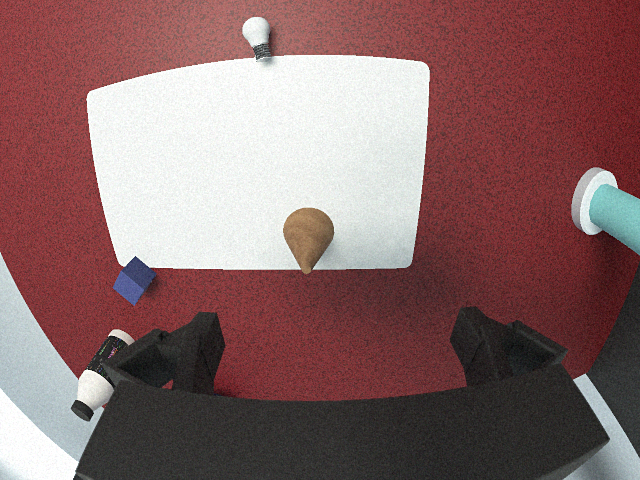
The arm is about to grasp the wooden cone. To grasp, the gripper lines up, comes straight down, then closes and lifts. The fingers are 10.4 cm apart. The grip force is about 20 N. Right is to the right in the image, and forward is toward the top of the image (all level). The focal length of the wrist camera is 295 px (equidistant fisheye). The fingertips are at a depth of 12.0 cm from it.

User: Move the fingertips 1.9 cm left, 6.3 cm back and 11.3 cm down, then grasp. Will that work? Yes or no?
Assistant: No

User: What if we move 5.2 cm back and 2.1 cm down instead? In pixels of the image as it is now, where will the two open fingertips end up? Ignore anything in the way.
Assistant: [247, 369] and [419, 365]

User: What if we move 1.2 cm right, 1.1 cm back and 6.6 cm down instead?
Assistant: [270, 272] and [429, 270]

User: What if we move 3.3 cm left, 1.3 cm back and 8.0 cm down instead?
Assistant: [211, 263] and [360, 263]

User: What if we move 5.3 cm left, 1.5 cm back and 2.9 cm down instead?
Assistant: [155, 309] and [333, 316]

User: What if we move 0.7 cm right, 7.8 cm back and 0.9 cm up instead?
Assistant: [258, 433] and [431, 425]

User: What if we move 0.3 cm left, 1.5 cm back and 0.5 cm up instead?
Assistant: [219, 360] and [445, 355]

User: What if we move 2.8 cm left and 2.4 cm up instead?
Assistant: [145, 362] and [409, 371]

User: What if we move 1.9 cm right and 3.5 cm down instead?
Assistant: [273, 285] and [461, 280]
